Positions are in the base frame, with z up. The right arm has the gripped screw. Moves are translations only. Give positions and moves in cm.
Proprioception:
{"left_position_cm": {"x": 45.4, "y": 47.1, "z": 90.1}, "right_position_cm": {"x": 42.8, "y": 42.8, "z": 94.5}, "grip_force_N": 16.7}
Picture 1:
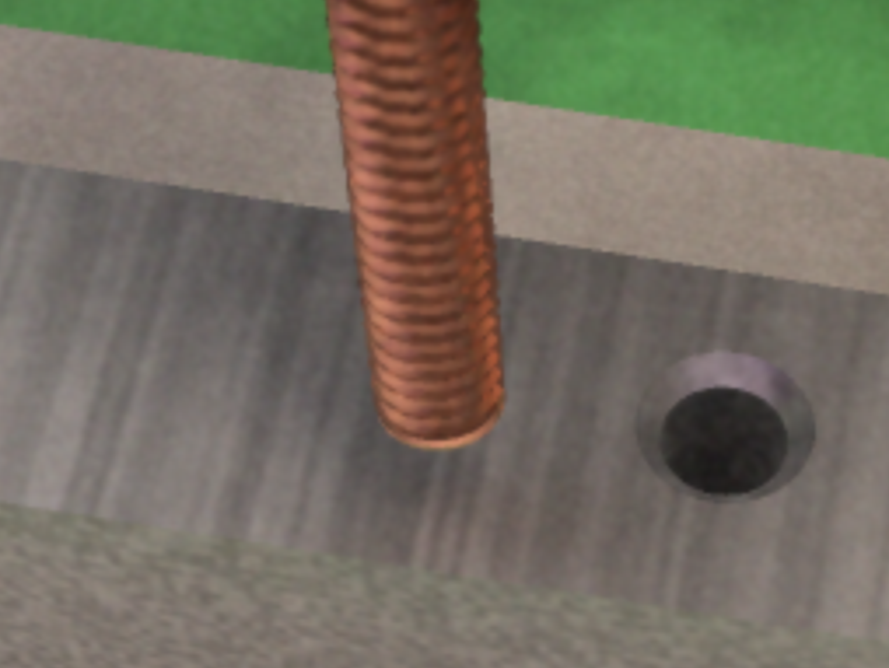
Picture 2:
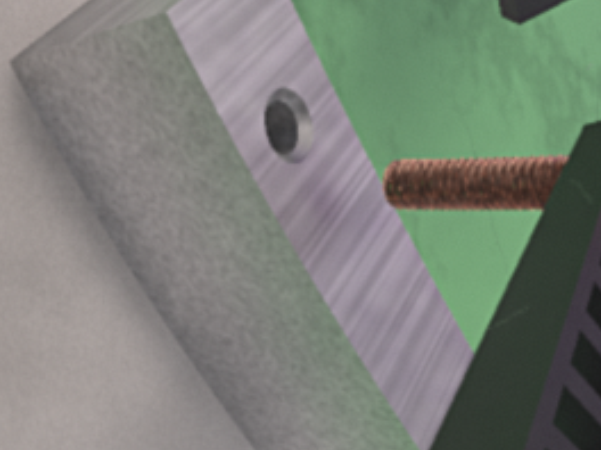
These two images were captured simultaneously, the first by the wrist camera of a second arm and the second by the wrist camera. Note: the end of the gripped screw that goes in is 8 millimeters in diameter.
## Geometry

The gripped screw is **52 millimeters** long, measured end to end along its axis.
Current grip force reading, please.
16.7 N
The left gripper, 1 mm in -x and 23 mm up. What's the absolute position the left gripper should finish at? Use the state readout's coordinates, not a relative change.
{"x": 45.3, "y": 47.1, "z": 92.4}
